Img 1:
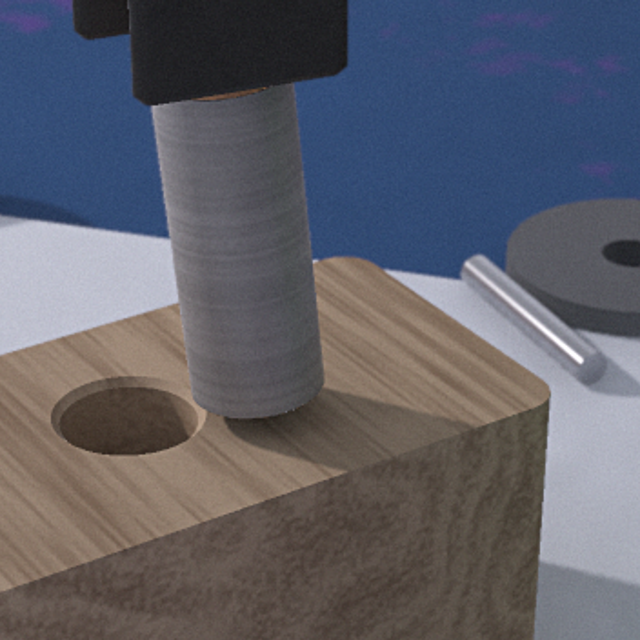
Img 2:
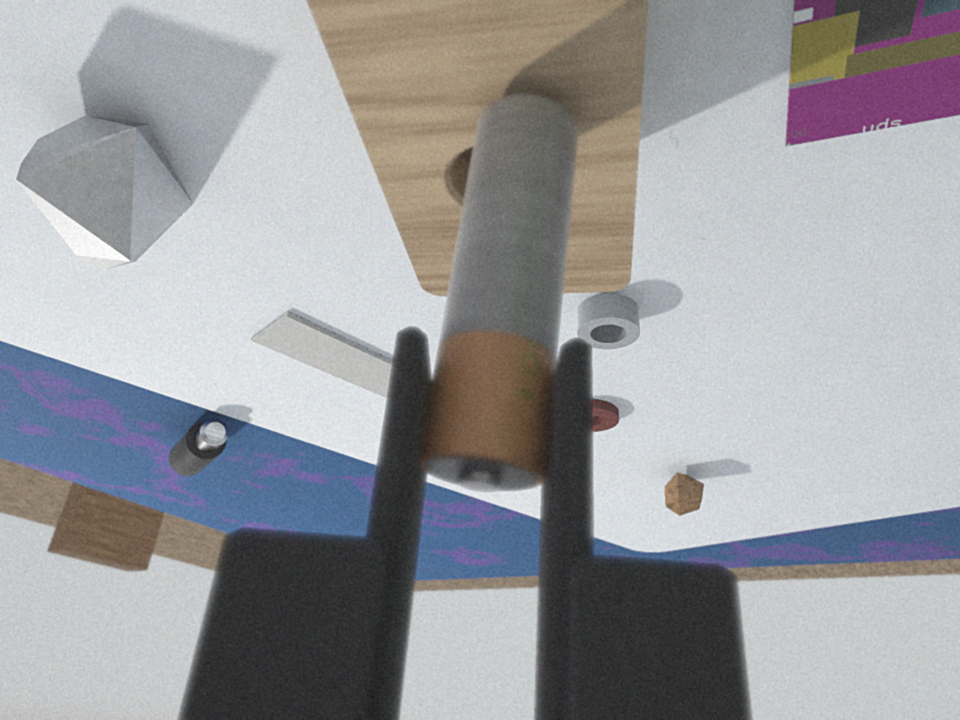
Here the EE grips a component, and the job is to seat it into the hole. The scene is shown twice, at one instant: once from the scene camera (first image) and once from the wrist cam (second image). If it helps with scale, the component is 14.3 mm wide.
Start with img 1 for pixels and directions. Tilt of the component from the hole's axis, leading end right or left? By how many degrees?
right, 5°

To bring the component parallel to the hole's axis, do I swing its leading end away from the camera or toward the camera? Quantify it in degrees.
away, 2°

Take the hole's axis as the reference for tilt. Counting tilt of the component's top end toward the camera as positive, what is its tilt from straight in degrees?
-2°
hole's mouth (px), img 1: (128, 414)
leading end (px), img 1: (258, 387)
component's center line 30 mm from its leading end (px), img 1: (226, 124)
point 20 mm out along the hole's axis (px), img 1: (120, 246)
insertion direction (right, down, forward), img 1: [0.00, 0.83, 0.56]
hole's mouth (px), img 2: (495, 181)
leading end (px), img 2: (527, 130)
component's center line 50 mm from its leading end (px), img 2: (480, 475)
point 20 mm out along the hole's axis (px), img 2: (487, 284)
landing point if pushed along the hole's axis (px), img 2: (528, 118)
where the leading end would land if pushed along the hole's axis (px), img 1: (258, 408)

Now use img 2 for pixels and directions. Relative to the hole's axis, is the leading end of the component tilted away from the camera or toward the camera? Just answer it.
toward

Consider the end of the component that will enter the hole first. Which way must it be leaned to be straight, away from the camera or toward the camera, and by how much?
Away from the camera, 5°

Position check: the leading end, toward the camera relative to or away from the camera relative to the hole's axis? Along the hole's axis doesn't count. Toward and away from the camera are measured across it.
toward

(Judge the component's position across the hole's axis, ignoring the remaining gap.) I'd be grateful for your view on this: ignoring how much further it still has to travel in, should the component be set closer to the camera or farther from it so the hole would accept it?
farther
